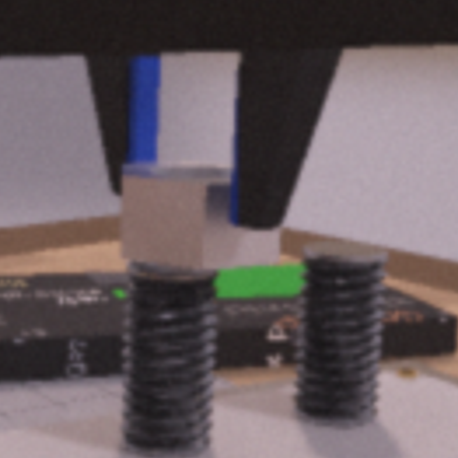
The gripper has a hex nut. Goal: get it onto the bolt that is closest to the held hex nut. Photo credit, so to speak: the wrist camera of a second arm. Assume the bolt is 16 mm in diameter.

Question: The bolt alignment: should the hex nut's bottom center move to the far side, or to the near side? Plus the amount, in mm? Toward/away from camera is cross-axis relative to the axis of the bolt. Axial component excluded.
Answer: Unclear from this view: probably between 4.0 mm to the near side and 9.0 mm to the far side. A closer look or another angle would help.
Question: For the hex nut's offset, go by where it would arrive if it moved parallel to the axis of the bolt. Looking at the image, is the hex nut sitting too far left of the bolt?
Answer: No
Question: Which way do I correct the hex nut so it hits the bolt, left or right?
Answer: left
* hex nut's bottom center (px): [196, 252]
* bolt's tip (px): [172, 263]
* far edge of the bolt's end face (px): [173, 255]
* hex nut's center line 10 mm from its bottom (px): [199, 193]
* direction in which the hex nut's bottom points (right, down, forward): [-0.03, 0.99, 0.15]
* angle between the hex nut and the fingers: 0°
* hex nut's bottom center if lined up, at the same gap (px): [173, 253]
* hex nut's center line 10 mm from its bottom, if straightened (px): [199, 193]
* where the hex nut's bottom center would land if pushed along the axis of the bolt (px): [196, 263]
